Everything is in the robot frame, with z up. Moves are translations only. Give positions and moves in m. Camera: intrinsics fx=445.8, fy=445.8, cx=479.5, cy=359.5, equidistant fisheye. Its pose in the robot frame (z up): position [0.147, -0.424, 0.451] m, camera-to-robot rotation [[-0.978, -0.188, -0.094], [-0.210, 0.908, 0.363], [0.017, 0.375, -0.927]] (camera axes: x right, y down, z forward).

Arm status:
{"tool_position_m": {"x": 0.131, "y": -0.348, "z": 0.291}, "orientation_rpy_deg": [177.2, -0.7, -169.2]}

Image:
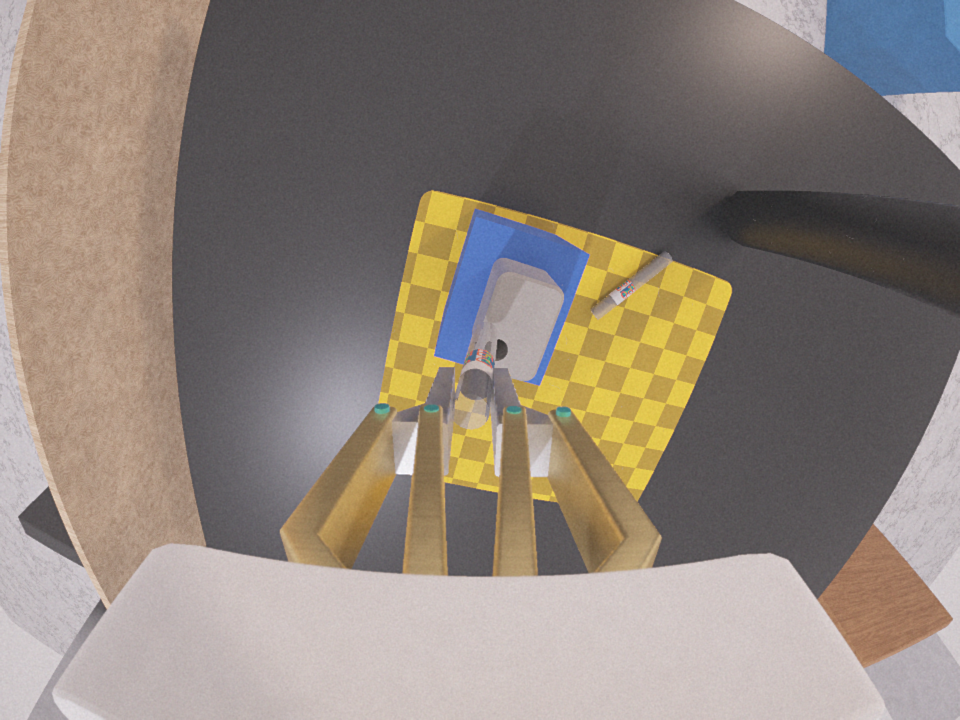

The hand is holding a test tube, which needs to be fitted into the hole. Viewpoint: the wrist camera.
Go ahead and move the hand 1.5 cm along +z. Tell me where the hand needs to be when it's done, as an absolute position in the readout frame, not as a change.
{"x": 0.131, "y": -0.348, "z": 0.306}
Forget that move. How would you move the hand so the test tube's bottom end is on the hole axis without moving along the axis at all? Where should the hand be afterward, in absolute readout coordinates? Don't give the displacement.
{"x": 0.122, "y": -0.336, "z": 0.291}
